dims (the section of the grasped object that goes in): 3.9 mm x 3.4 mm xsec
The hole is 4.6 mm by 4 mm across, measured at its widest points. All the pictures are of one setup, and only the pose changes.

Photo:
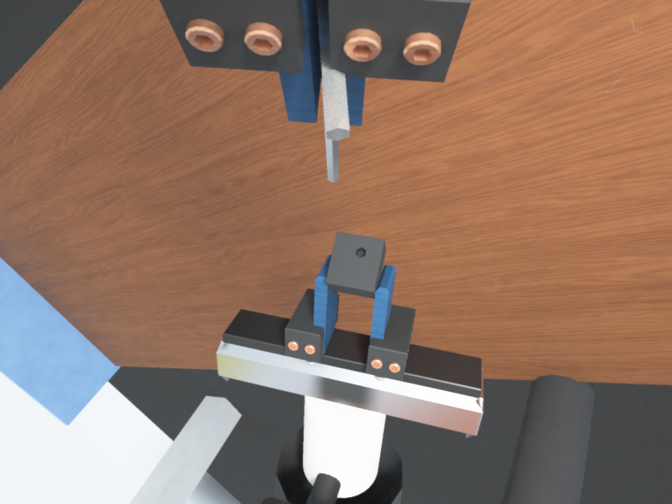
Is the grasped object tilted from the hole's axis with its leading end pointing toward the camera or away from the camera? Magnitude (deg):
away, 3.4 deg
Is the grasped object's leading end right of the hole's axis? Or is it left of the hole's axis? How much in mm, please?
left, 0.8 mm
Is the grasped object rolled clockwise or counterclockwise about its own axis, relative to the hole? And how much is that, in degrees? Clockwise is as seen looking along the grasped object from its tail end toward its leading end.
counterclockwise, 16.4 deg
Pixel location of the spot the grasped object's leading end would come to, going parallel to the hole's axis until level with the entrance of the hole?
(354,238)
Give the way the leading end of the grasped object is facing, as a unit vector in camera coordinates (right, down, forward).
[0.01, 0.26, 0.97]

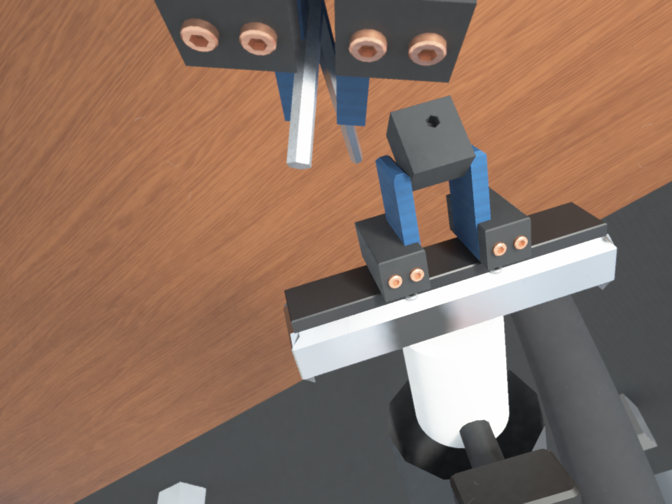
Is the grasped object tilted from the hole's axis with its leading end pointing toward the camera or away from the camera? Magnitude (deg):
away, 8.5 deg
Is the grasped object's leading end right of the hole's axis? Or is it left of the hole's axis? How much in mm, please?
left, 21.1 mm
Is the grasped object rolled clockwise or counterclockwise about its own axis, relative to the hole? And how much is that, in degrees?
clockwise, 21.9 deg
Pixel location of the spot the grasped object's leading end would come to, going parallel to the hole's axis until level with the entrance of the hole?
(356,163)
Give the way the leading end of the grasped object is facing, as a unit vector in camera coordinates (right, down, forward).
[0.13, 0.14, 0.98]
